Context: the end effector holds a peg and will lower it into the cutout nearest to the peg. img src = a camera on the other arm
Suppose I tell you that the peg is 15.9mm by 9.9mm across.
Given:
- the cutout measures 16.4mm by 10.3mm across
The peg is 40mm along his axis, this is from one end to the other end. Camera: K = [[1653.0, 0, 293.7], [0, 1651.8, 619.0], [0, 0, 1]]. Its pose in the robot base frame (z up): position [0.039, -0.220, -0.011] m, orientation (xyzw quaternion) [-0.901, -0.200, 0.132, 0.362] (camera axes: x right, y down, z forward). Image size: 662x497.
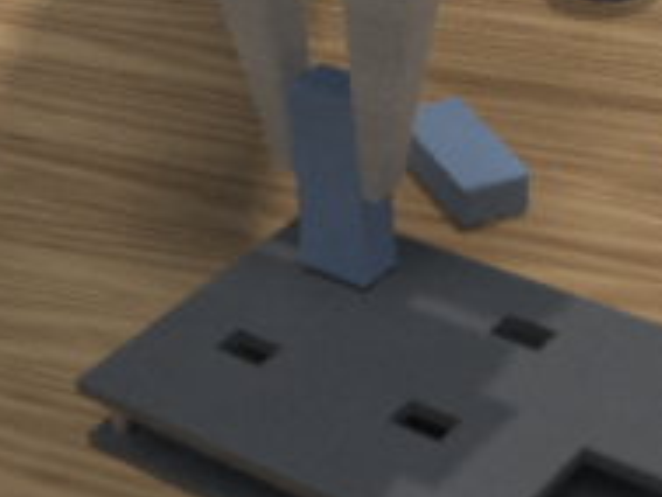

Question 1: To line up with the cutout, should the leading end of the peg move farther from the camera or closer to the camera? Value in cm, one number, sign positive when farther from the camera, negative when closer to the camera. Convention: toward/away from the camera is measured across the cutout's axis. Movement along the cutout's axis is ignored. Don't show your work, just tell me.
0.0

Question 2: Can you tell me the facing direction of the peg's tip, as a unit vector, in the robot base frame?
[-0.01, -0.02, -1.00]

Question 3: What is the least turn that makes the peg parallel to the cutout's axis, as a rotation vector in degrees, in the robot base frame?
[1, 0, 0]

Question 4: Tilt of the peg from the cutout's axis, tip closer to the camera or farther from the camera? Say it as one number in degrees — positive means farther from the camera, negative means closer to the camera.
-1

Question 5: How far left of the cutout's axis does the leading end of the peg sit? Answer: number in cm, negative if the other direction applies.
0.0

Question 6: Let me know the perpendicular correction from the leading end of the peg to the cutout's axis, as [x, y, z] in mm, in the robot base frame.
[0.0, 0.0, 0.0]

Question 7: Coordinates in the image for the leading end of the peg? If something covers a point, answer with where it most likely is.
(349, 267)

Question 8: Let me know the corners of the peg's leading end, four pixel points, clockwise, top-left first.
(308, 266), (334, 247), (390, 268), (364, 288)

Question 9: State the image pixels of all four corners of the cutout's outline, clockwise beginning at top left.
(301, 269), (333, 245), (397, 268), (365, 293)

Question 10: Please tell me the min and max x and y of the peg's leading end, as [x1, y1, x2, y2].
[308, 247, 390, 288]

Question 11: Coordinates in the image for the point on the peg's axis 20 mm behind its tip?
(343, 177)

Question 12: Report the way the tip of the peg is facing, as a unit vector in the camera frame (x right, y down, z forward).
[0.08, 0.72, 0.69]

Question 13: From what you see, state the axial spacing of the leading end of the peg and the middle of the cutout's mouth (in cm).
0.0

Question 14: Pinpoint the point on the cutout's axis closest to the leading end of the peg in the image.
(349, 267)

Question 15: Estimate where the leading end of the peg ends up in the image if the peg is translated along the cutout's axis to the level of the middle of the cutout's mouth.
(349, 268)
